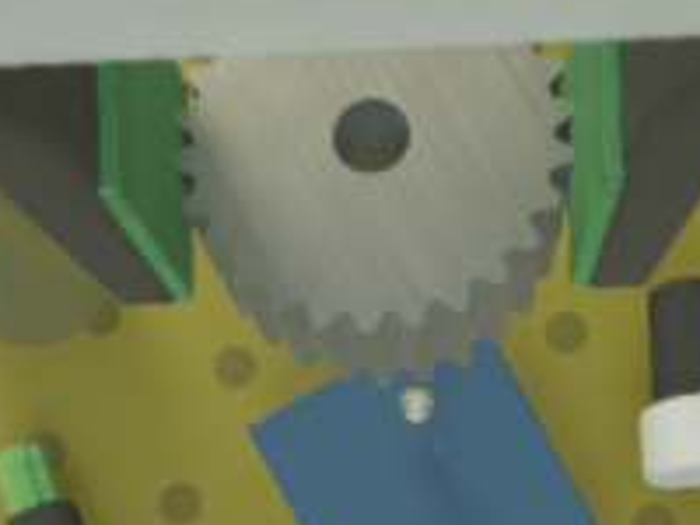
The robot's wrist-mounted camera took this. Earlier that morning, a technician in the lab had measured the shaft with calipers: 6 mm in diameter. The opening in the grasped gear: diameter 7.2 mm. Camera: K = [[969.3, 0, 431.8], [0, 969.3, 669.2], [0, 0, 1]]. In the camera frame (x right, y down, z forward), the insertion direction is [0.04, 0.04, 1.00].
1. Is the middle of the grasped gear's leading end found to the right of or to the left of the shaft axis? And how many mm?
Right, 0.5 mm

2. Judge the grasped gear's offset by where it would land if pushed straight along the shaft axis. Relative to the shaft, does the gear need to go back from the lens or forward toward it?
Back from the lens, 2.3 mm.

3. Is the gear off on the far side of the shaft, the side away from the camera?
No

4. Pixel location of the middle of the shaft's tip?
(415, 402)

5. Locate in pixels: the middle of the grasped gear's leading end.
(386, 214)

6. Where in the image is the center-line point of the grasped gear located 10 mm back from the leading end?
(375, 157)

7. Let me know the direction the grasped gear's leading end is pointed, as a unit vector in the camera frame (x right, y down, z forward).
[0.06, 0.07, 1.00]

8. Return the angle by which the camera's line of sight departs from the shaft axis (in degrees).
18°

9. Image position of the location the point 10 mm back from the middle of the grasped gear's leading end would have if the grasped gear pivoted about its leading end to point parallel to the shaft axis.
(377, 161)

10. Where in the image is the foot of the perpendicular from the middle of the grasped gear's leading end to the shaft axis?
(377, 194)

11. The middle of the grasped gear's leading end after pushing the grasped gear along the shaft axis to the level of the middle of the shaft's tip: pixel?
(421, 414)
